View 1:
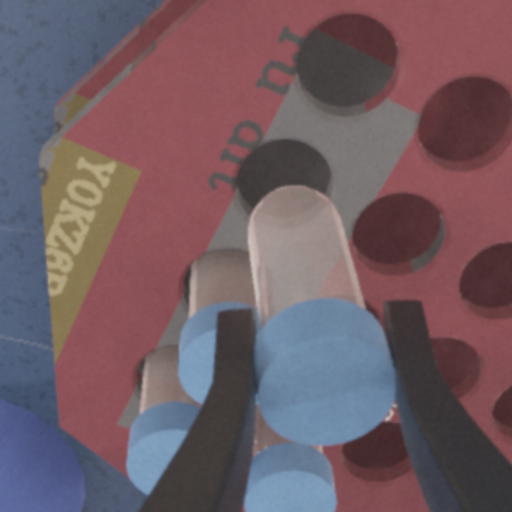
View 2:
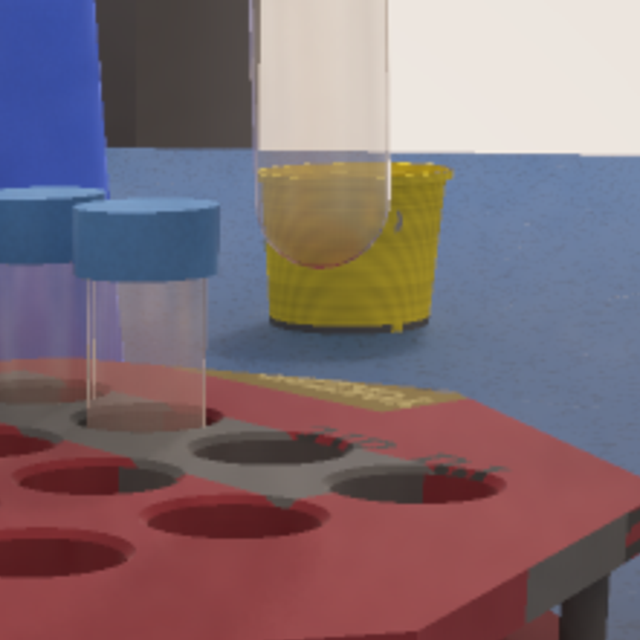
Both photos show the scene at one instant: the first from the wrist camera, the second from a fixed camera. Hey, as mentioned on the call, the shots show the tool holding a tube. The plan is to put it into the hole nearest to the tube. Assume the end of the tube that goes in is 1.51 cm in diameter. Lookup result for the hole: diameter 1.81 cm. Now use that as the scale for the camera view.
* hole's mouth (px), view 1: x=284, y=187
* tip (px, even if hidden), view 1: x=290, y=211
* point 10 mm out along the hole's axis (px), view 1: x=287, y=212
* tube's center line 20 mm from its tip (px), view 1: x=304, y=277
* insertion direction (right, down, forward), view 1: [-0.05, -0.60, 0.79]
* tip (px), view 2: x=323, y=266
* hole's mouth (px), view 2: x=269, y=447
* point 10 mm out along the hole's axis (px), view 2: x=270, y=363
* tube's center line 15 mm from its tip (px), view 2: x=321, y=131
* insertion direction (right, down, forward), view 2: [0.03, 0.95, 0.31]
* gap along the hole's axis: 2.15 cm
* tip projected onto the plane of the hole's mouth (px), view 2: x=319, y=451
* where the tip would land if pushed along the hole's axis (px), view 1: x=284, y=155
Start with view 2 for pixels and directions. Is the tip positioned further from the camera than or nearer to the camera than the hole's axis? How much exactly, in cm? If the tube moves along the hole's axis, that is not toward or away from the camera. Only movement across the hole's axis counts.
0.24 cm nearer
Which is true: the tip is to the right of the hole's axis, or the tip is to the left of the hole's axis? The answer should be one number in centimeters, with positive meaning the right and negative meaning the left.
0.58
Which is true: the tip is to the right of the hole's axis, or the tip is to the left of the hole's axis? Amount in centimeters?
0.58 cm right
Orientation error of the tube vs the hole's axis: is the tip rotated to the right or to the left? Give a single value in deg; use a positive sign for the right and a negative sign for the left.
2.6
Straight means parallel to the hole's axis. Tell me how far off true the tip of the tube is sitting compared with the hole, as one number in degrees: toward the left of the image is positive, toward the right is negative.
-2.6°
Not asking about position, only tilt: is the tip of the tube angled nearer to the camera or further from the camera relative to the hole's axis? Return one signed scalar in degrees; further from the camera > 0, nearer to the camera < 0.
1.8
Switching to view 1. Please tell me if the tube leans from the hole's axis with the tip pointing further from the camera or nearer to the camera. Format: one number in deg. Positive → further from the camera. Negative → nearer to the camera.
-2.0
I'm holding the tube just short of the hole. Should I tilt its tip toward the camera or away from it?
Away from the camera.
